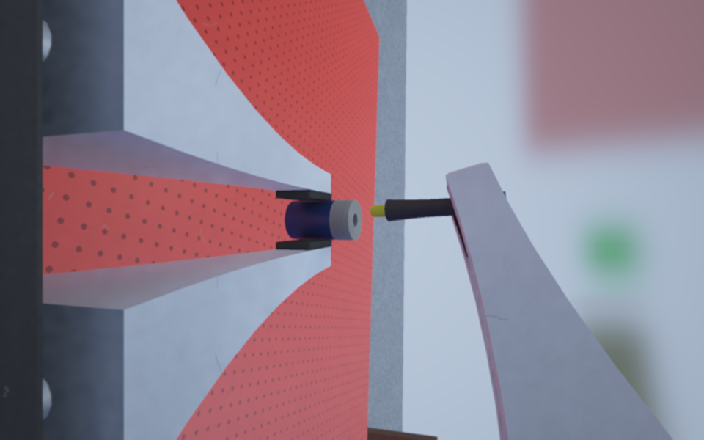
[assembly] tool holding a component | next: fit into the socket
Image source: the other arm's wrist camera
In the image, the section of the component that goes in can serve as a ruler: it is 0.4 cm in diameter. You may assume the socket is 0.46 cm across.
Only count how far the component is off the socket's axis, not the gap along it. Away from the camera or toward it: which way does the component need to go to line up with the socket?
away
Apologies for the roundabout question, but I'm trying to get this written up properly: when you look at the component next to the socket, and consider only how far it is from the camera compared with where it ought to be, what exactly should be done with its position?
Move it farther from the camera
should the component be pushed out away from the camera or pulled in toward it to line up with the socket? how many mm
pushed out away from the camera, 4 mm
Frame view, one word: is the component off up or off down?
up
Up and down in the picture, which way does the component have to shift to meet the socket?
Down
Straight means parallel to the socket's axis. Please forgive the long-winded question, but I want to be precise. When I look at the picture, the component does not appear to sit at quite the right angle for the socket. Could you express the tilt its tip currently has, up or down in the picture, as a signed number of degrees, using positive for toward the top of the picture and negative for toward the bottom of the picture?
-3°
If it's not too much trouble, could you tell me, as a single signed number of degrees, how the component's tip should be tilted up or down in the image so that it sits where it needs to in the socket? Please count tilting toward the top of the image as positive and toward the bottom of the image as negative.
+3°
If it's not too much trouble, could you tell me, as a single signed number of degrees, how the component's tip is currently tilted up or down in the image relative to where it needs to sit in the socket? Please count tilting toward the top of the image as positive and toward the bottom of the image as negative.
-3°
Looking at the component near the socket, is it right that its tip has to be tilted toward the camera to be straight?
Yes
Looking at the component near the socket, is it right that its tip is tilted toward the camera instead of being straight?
No
